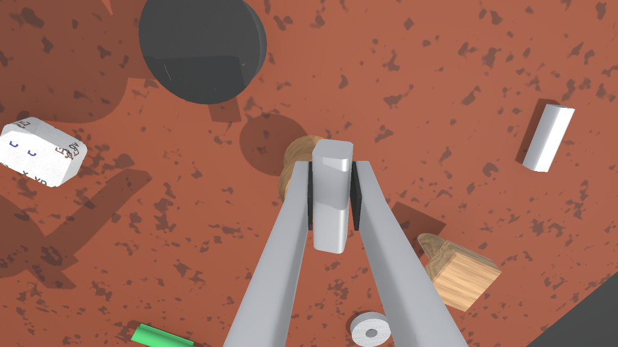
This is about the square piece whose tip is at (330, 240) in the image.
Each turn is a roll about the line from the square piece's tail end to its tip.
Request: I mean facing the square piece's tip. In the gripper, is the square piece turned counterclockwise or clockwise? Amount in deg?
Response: counterclockwise, 14°

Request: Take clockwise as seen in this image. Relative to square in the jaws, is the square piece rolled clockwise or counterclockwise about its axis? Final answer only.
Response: clockwise
